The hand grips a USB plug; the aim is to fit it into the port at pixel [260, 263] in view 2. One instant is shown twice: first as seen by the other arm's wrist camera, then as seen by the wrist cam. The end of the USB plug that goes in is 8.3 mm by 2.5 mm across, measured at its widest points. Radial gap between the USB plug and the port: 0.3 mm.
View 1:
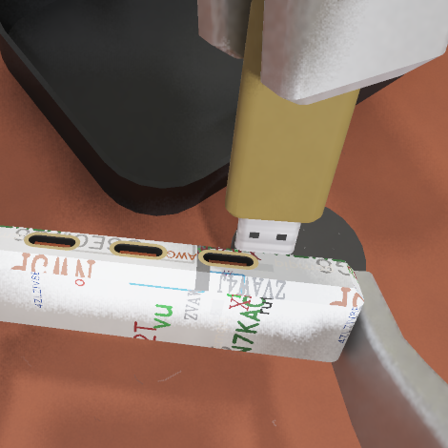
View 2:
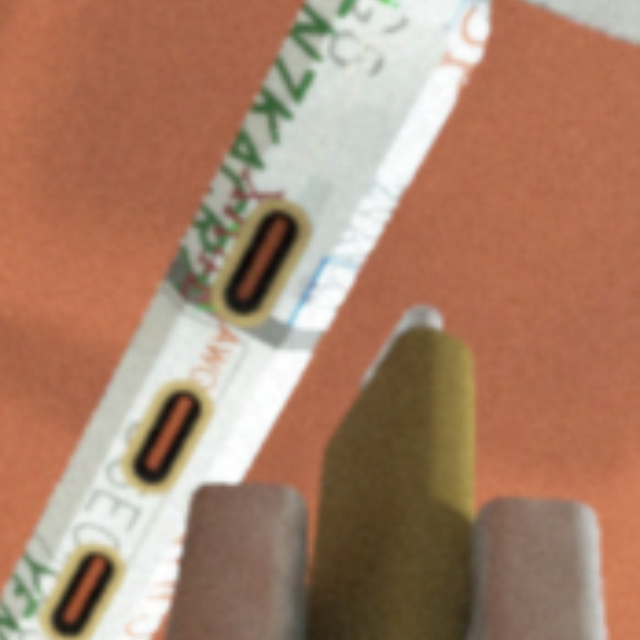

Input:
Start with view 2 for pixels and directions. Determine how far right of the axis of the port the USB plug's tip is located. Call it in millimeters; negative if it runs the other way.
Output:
10.8
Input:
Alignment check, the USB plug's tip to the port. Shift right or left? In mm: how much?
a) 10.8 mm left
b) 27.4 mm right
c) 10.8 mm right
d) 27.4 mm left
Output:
a
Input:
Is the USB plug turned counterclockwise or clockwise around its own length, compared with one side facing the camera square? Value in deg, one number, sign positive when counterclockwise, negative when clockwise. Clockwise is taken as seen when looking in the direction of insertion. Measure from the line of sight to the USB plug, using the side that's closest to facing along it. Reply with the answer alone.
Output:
-27
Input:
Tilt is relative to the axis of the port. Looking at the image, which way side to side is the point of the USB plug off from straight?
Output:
Left
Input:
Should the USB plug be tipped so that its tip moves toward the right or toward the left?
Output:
Its tip should move toward the right.
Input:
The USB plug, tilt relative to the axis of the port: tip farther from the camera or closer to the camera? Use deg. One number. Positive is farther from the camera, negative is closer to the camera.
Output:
-4
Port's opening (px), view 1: [228, 259]
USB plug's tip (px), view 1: [263, 248]
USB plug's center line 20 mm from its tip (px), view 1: [290, 121]
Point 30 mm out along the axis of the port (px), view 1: [262, 89]
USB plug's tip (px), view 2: [399, 354]
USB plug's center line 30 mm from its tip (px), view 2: [385, 621]
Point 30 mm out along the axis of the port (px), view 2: [190, 449]
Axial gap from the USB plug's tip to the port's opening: 10.6 mm
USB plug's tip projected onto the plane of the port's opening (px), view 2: [410, 295]
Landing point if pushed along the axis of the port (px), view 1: [249, 301]
